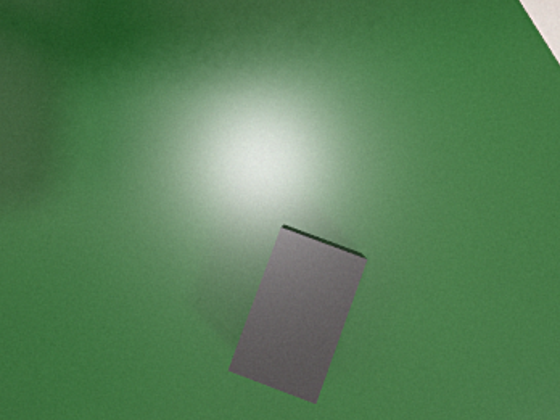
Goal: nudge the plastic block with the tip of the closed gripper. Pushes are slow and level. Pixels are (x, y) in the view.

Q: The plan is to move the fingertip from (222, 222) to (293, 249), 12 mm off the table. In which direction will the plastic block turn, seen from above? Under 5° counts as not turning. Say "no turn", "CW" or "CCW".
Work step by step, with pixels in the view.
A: In the view, it goes mostly right.
The center of mass is at (298, 308).
The push's line passes above the center of mass.
Pushing right, above the center of mass, turns it clockwise.
Answer: CW
